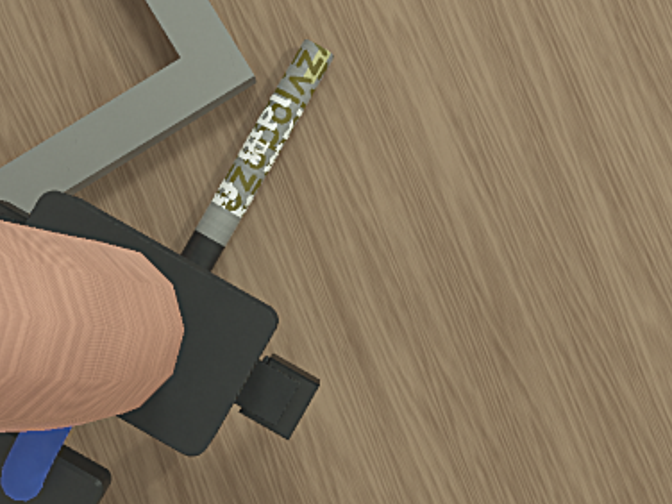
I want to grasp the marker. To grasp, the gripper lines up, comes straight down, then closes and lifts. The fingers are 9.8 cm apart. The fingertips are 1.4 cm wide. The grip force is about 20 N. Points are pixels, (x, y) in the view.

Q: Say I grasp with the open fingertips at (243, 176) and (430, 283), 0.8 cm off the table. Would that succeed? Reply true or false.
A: false
